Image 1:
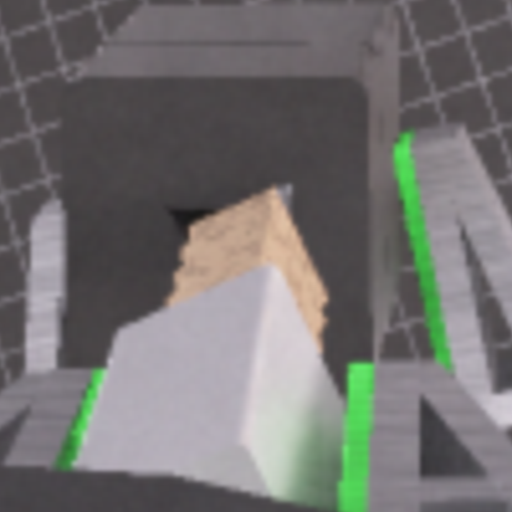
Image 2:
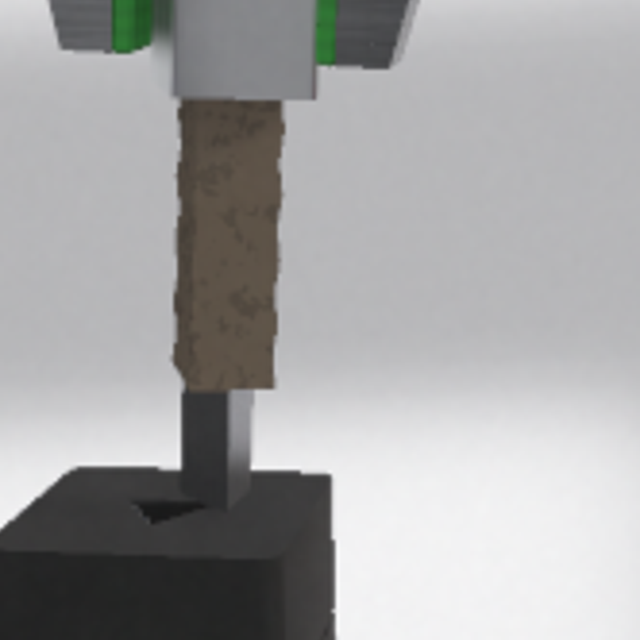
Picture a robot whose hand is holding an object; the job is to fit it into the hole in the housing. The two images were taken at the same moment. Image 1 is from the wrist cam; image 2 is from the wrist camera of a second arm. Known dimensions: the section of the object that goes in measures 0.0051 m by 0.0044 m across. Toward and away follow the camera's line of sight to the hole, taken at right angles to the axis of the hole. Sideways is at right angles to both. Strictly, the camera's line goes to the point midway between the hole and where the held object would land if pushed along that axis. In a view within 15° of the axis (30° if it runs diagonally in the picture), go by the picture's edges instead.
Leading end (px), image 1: (266, 217)
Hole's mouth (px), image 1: (216, 237)
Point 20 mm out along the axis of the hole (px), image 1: (165, 334)
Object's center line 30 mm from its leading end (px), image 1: (233, 392)
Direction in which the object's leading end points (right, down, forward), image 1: [-0.02, -0.11, 0.99]
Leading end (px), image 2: (218, 499)
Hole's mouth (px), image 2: (167, 508)
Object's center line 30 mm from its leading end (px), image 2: (231, 71)
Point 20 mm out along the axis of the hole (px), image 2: (157, 223)
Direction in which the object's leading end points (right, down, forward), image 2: [-0.04, 0.97, 0.22]
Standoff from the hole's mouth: 0.3 mm
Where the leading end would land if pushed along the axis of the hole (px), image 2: (219, 504)
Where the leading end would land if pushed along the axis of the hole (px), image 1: (267, 215)

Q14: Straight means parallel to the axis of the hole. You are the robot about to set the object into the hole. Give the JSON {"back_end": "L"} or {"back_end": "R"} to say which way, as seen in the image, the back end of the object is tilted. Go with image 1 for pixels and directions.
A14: {"back_end": "R"}

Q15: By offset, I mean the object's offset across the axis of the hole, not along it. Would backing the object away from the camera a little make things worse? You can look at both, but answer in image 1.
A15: No

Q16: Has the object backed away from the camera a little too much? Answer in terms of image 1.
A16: No

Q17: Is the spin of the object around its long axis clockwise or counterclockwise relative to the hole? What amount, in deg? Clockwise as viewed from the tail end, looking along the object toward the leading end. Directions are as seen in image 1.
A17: Counterclockwise, 23°

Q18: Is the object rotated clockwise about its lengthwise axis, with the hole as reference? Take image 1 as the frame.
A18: No

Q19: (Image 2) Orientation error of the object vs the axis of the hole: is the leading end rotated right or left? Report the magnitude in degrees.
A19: Left, 3°

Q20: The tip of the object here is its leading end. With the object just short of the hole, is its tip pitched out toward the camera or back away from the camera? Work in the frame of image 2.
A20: Back away from the camera
